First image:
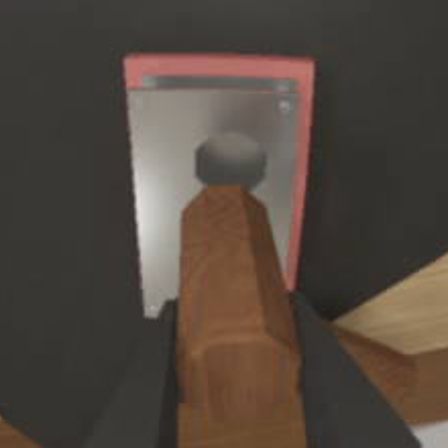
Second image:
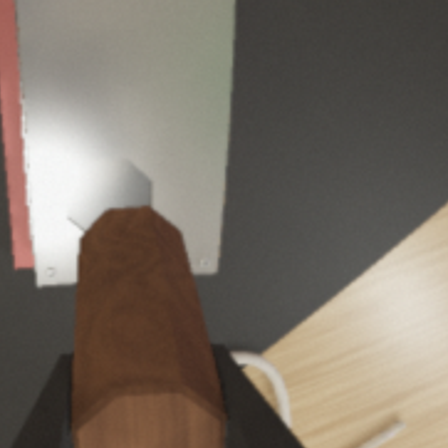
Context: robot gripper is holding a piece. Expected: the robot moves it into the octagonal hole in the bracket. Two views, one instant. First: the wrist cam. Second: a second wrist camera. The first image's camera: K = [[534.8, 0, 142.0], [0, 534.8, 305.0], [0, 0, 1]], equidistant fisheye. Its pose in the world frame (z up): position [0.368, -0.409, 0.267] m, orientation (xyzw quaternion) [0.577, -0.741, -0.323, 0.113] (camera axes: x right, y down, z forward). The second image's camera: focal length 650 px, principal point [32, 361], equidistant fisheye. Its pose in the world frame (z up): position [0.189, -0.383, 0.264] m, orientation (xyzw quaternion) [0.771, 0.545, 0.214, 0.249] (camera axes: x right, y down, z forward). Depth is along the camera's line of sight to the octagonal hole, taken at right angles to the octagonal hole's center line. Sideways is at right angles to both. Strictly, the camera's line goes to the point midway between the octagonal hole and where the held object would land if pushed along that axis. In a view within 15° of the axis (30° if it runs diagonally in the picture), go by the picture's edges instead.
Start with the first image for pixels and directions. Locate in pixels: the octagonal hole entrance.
[230, 166]
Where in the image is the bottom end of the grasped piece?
[224, 221]
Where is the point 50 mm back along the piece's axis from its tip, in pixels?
[233, 313]
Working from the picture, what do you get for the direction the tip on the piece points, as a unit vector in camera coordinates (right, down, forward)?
[0.07, -0.62, 0.78]
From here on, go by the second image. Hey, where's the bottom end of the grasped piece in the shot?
[130, 251]
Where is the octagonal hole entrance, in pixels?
[109, 200]
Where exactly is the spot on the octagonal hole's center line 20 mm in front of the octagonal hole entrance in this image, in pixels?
[119, 226]
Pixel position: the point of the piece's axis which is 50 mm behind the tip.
[142, 361]
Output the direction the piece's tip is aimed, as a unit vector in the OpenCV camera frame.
[0.07, -0.62, 0.78]
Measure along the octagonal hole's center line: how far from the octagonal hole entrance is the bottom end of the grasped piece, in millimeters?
42.1 mm
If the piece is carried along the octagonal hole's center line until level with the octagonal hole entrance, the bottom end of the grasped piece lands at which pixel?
[107, 192]
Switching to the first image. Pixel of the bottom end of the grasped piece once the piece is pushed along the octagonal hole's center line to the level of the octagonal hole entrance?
[231, 173]
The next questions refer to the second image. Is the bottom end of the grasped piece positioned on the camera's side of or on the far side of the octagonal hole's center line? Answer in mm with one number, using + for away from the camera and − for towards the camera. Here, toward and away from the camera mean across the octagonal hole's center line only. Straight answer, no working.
-3.1
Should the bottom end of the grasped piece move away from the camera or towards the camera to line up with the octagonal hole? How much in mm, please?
away, 3.1 mm
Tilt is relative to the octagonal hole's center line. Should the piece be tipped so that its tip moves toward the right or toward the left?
Its tip should move toward the left.
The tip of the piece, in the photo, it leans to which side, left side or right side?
right
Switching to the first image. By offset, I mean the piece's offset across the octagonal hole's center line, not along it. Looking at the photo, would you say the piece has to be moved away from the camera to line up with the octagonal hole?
No
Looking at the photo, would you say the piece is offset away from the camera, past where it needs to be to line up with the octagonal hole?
Yes
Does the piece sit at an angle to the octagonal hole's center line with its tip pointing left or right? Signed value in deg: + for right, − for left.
-8
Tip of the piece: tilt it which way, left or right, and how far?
8° to the right
